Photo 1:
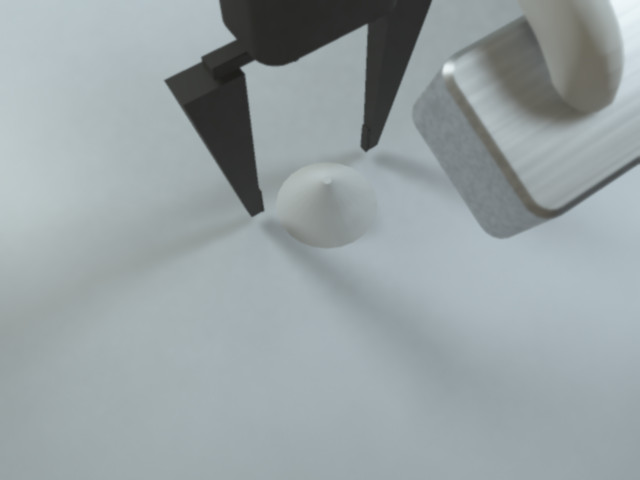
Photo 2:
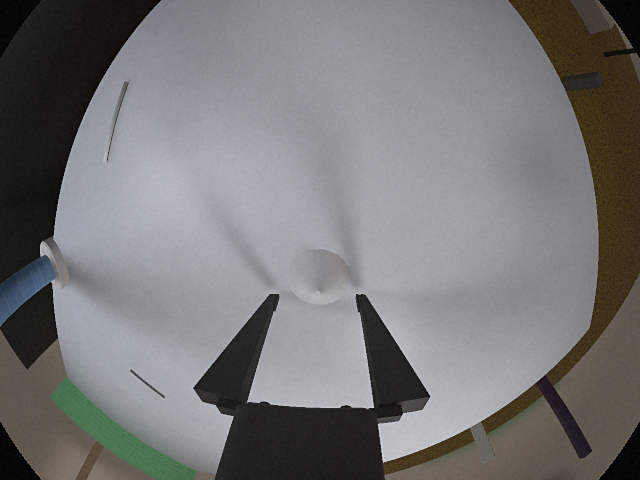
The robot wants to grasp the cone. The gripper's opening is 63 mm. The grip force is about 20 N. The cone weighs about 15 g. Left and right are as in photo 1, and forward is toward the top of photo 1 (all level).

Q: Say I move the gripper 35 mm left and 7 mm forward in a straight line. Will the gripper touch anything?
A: No.
